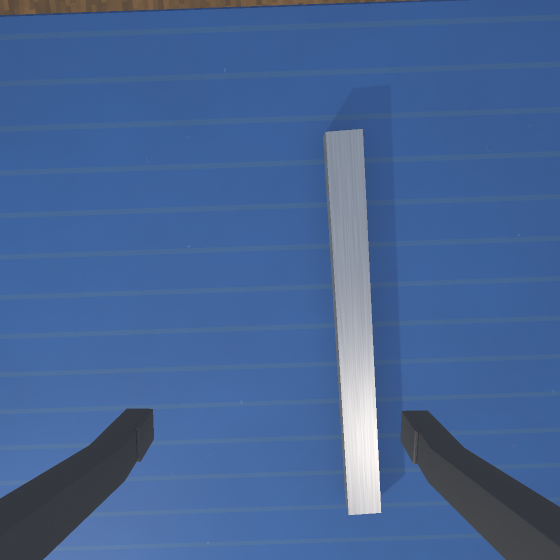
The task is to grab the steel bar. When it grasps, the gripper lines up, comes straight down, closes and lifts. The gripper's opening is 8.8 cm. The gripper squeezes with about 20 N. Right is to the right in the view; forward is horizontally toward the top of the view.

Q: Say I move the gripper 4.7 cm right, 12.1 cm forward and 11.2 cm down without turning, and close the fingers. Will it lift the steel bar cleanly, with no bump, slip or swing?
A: No
